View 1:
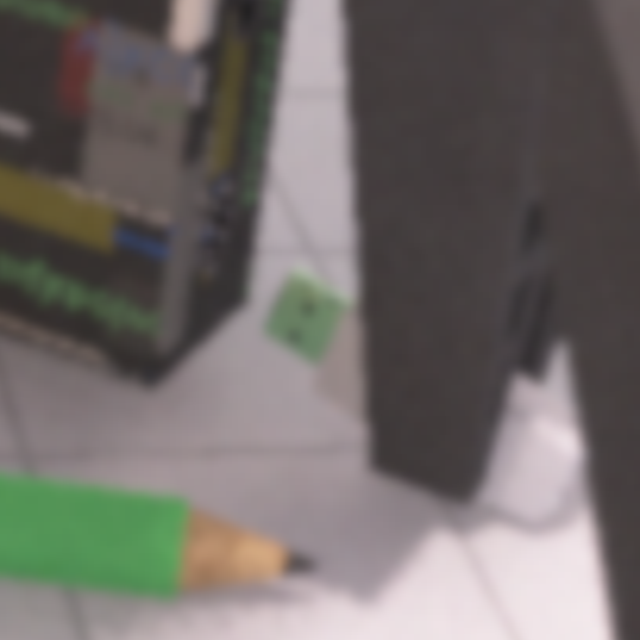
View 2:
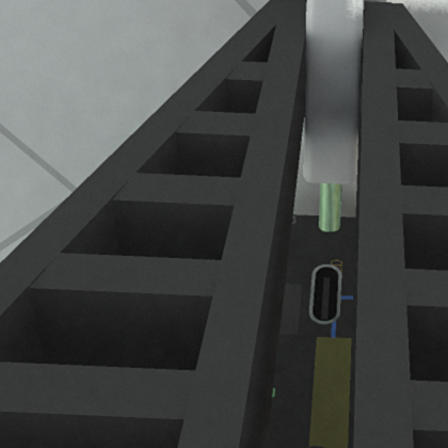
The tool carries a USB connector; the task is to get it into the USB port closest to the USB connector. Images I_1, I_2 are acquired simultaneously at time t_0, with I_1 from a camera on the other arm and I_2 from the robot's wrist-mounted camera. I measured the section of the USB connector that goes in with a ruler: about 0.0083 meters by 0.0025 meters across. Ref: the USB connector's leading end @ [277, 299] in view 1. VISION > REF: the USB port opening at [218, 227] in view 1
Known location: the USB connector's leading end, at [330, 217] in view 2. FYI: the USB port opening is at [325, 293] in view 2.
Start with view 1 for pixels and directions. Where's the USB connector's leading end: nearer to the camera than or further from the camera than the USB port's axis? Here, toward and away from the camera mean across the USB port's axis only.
further
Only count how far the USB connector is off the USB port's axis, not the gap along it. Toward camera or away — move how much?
2.7 mm toward the camera.
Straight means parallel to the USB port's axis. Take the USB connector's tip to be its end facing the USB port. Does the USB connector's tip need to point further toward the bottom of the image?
Yes
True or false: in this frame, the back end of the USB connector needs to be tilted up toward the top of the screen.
True
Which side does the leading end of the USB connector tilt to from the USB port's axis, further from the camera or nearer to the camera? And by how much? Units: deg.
8° nearer
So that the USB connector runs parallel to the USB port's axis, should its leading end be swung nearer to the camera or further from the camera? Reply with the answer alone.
further
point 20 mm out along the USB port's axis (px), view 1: [404, 292]
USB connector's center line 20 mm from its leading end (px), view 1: [453, 407]
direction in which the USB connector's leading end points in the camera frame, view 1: [-0.83, -0.50, 0.27]
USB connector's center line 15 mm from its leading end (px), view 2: [333, 102]
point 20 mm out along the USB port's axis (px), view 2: [330, 164]
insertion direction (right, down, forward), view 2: [-0.05, 0.86, 0.51]
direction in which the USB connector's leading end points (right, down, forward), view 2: [-0.03, 0.96, 0.27]
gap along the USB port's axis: 7.4 mm
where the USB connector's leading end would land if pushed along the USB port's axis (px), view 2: [328, 260]
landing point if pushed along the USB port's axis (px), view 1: [211, 276]
